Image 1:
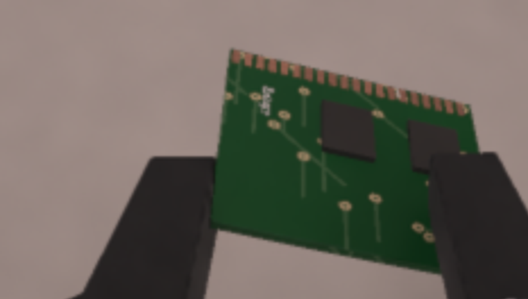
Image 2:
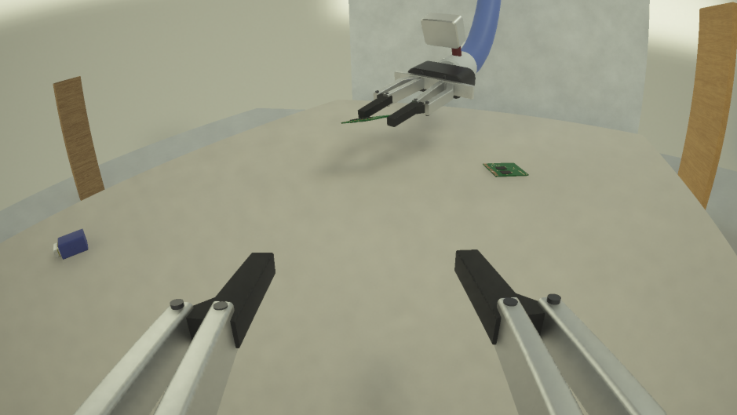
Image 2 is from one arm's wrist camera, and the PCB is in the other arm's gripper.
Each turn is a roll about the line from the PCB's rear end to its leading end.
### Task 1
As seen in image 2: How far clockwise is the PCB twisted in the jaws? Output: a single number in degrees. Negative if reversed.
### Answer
-17
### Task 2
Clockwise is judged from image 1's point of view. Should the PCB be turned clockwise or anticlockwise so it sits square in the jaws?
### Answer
Anticlockwise
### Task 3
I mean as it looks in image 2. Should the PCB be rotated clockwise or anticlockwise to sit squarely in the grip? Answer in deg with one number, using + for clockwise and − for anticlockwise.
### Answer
17
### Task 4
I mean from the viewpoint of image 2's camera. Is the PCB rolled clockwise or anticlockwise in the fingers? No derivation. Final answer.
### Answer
Anticlockwise
